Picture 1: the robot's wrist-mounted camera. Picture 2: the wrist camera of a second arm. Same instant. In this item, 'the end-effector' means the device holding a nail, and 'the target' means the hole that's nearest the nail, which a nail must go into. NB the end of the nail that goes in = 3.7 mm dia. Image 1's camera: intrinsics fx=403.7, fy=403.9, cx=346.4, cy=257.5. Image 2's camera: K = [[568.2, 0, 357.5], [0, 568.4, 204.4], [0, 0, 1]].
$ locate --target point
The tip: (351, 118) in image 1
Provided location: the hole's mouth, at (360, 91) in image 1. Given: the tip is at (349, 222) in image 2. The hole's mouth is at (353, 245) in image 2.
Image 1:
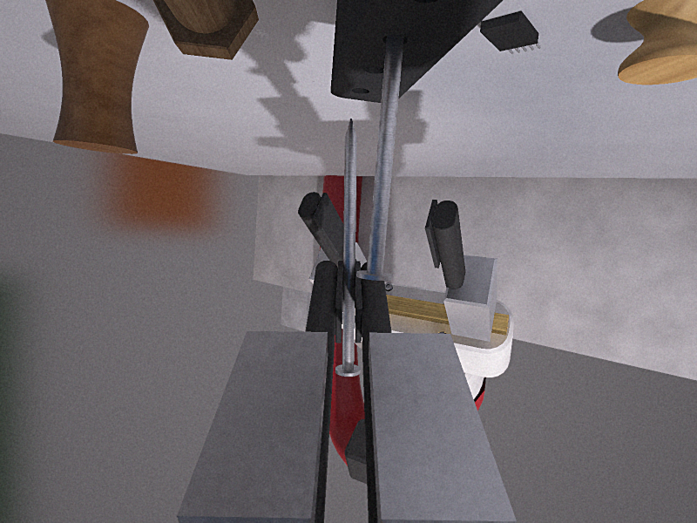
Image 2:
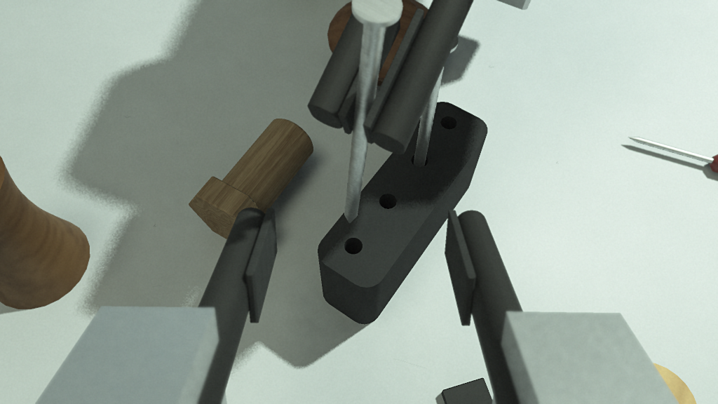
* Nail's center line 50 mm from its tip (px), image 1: (349, 282)
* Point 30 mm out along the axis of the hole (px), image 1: (352, 189)
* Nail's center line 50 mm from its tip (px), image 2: (363, 114)
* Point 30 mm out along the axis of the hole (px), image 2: (353, 193)
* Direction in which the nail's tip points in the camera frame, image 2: [-0.07, 0.47, 0.88]
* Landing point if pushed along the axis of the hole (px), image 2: (349, 236)
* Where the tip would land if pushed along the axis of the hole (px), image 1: (353, 88)

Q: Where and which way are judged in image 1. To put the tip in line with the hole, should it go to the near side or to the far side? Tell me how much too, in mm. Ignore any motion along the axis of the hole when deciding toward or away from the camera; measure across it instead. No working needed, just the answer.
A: Far side, 2.3 mm

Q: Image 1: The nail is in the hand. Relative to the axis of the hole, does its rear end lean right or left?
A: Right

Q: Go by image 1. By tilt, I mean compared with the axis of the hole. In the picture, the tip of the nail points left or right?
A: left

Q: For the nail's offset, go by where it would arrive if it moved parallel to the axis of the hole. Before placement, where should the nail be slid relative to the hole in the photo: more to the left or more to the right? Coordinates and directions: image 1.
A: It should be slid more to the right.

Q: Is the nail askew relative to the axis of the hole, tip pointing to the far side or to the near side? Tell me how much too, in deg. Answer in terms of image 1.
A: 0°

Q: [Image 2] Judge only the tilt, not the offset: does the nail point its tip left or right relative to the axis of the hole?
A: Left
